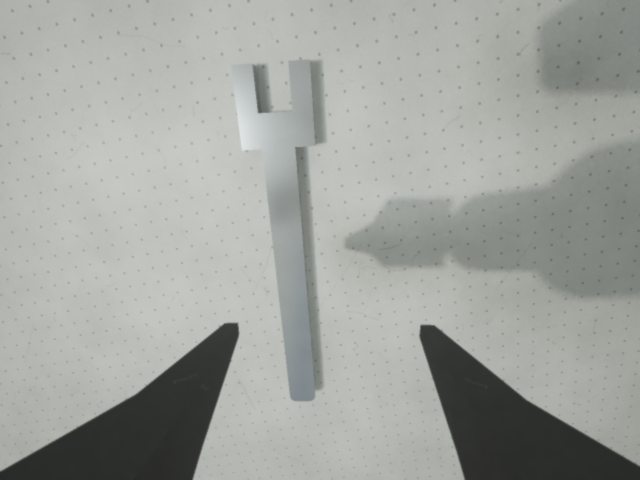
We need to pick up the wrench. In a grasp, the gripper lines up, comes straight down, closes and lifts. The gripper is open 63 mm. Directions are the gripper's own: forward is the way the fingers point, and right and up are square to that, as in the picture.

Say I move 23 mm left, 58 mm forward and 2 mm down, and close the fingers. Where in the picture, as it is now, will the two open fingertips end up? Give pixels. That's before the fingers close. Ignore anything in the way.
(224, 264) and (346, 265)

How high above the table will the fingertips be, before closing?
15 mm

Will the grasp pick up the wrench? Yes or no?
No
